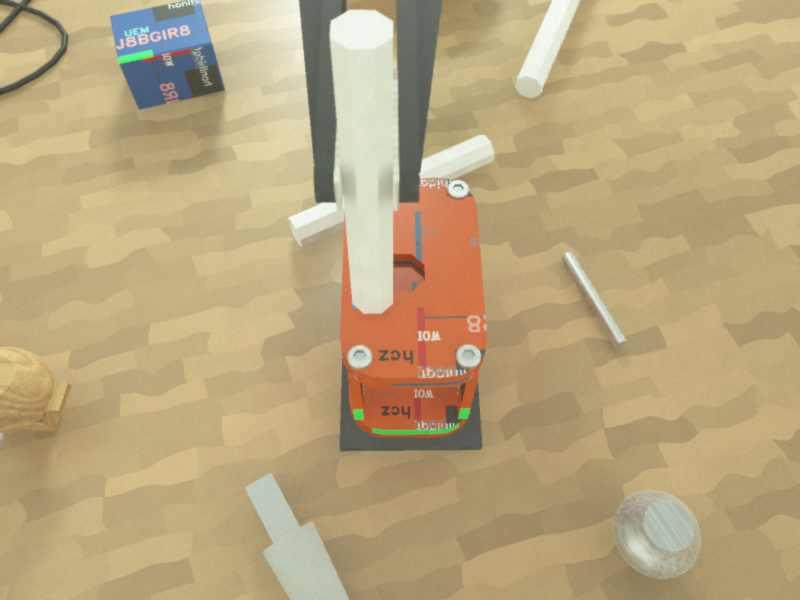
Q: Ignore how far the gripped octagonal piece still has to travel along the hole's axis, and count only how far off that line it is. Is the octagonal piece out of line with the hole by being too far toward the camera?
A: Yes
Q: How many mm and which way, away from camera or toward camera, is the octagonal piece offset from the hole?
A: 8 mm toward the camera.
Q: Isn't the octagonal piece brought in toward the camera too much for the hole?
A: Yes
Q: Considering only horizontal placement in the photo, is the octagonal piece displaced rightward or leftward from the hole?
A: It's displaced leftward.
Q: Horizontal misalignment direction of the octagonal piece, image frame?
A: left
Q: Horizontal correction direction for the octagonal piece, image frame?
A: right
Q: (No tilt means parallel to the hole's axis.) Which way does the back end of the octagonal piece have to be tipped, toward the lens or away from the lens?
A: Toward the lens
